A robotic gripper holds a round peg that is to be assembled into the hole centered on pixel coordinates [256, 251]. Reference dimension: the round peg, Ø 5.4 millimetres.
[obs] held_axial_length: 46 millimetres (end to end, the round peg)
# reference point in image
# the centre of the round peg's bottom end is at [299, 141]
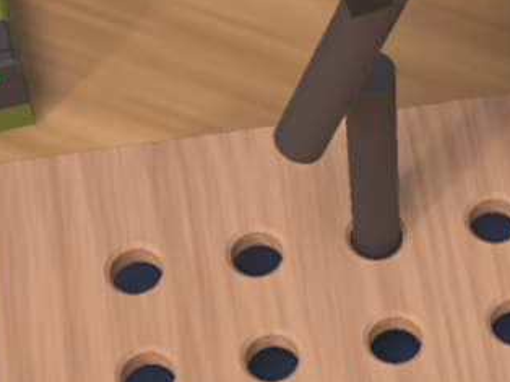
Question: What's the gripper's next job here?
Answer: Tilt the round peg's tail end 21° left, pivoting on its bottom. Shift the round peg 5.9 mm left and 6.2 mm away from the camera. Then push it straight in.
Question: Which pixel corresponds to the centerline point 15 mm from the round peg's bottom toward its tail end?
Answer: [348, 48]
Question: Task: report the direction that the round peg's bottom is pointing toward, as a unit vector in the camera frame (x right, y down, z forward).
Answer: [-0.36, 0.48, 0.80]
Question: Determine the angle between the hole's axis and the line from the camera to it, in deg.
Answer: 33°
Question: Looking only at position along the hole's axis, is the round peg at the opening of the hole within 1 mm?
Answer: no
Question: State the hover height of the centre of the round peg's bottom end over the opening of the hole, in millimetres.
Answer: 28.2 mm
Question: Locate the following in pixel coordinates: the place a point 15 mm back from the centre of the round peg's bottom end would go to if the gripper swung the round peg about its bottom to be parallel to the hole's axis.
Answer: [289, 44]
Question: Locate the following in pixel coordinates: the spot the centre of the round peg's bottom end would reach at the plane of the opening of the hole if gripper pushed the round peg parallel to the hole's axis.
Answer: [314, 292]
